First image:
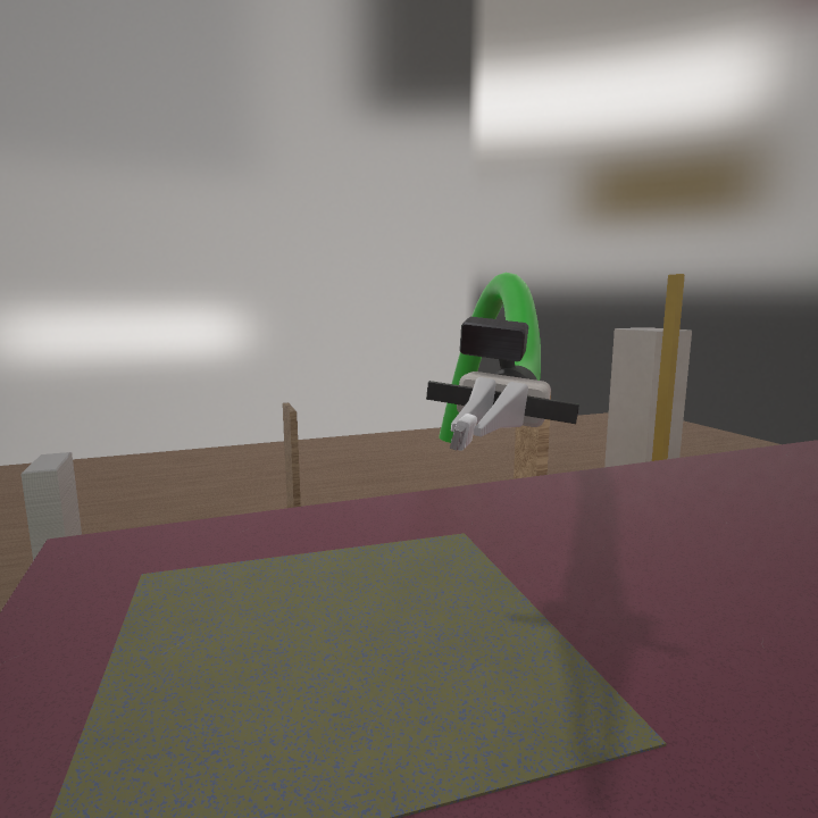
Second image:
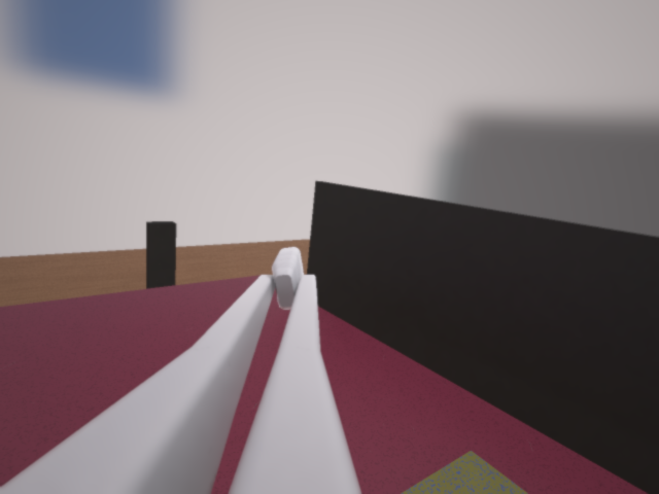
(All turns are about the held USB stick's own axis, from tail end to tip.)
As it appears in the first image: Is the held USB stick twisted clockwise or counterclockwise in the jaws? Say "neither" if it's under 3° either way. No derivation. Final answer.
clockwise
